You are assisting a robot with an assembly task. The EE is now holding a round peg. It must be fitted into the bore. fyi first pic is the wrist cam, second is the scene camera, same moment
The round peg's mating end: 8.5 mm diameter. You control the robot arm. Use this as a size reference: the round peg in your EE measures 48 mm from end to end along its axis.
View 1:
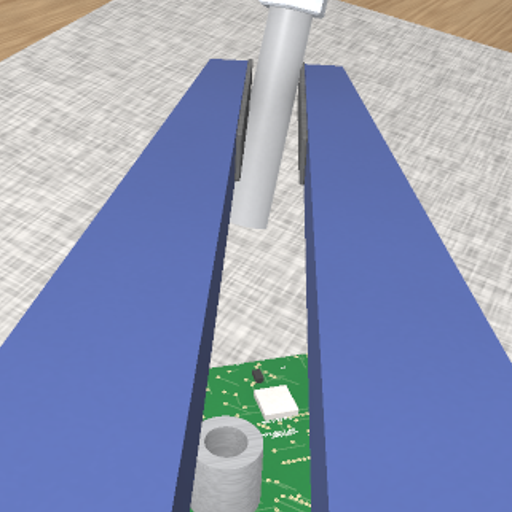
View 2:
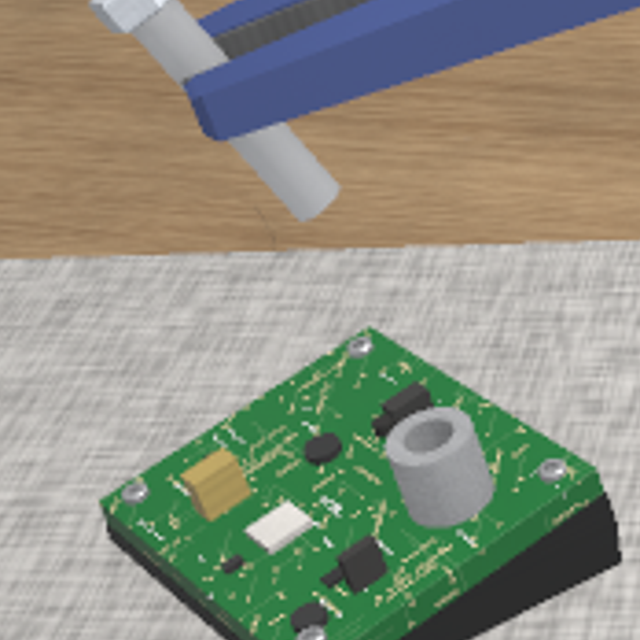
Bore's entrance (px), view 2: [428, 435]

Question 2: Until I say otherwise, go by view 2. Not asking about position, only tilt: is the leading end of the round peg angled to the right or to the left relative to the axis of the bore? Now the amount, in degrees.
20° right

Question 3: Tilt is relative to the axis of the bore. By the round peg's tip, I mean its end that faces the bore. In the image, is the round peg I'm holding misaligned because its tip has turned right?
Yes
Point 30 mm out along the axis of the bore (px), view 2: [375, 292]

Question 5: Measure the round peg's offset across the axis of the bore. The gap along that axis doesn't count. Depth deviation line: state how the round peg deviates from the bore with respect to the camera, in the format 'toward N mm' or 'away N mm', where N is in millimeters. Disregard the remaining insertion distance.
away 1.4 mm

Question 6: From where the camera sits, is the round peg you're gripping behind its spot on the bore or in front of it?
Behind
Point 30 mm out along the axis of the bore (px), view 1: [231, 315]

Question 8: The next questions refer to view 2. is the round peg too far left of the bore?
yes

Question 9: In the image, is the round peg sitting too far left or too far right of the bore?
Left
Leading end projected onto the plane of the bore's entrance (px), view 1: [235, 430]
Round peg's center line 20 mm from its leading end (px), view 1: [267, 120]
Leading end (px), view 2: [318, 202]

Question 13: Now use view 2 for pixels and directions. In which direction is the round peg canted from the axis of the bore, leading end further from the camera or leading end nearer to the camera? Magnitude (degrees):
9° nearer
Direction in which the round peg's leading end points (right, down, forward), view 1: [-0.21, 0.98, -0.02]
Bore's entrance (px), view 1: [226, 441]
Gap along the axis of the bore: 48.3 mm
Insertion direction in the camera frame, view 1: [-0.05, 0.95, 0.31]
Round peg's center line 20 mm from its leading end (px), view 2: [238, 111]
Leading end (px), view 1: [244, 223]
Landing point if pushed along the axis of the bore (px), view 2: [407, 438]
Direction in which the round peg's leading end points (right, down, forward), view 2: [0.59, 0.71, 0.39]

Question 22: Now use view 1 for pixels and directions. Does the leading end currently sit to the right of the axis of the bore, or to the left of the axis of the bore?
Right

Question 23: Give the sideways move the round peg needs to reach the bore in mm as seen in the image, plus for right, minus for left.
-1.7 mm
